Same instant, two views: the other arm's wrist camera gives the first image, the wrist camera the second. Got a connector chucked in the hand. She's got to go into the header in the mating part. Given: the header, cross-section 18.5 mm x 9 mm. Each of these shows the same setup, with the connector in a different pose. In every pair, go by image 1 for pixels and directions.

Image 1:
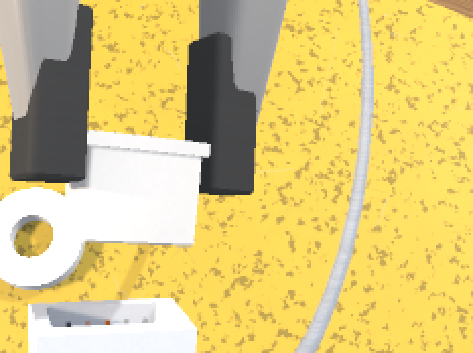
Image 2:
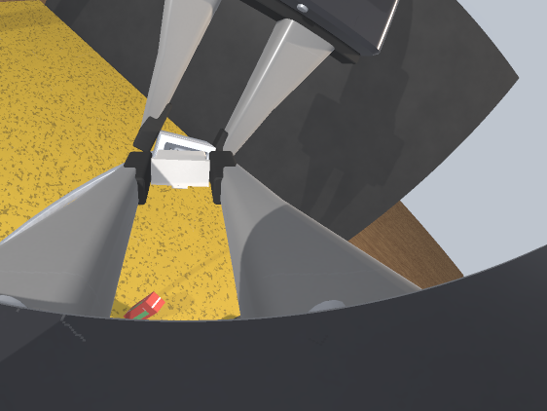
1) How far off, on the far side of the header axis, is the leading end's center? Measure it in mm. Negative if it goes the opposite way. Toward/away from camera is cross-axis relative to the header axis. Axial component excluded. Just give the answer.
+0.6

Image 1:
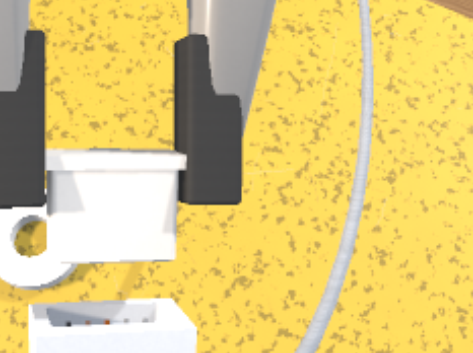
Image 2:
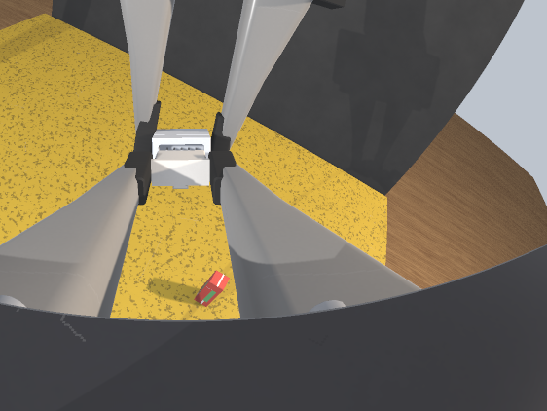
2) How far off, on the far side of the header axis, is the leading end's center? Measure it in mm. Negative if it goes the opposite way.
0.0

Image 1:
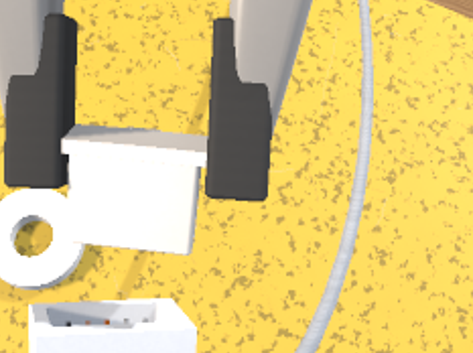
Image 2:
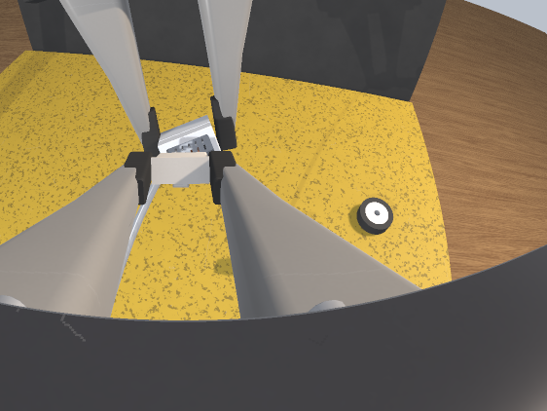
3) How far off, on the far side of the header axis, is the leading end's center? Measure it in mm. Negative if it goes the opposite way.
+0.4

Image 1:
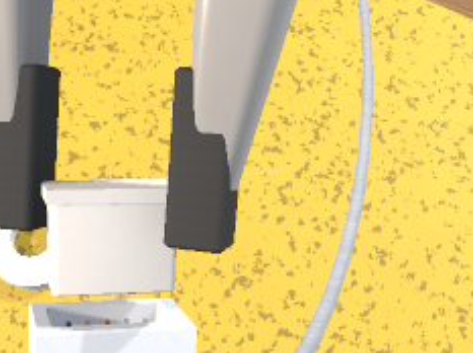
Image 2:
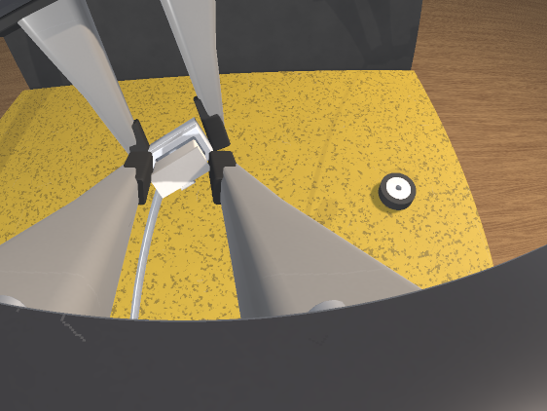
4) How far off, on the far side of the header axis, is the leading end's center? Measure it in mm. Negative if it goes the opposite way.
0.0
